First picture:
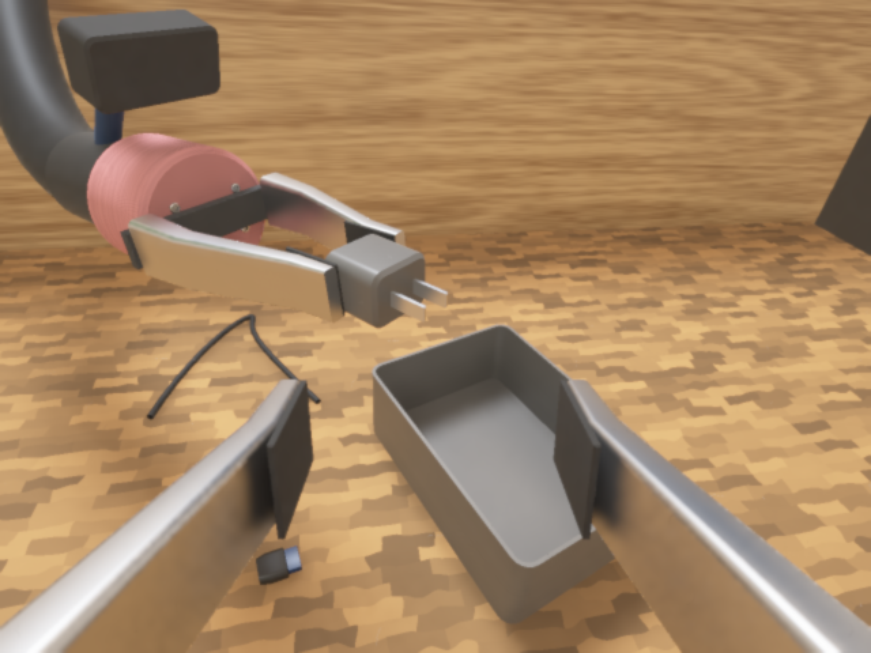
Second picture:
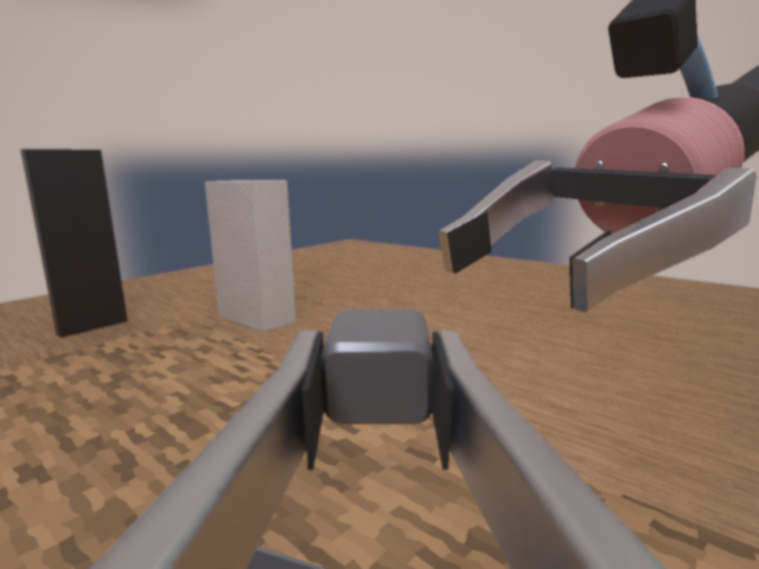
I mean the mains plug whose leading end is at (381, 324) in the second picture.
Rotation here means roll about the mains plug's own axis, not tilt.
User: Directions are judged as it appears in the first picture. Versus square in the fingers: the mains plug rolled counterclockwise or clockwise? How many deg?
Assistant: Clockwise, 1°
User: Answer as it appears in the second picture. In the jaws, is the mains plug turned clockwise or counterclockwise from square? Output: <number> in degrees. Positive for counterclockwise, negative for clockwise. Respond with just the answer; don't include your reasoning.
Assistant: +1
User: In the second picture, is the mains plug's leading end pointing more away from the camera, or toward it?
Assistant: Away
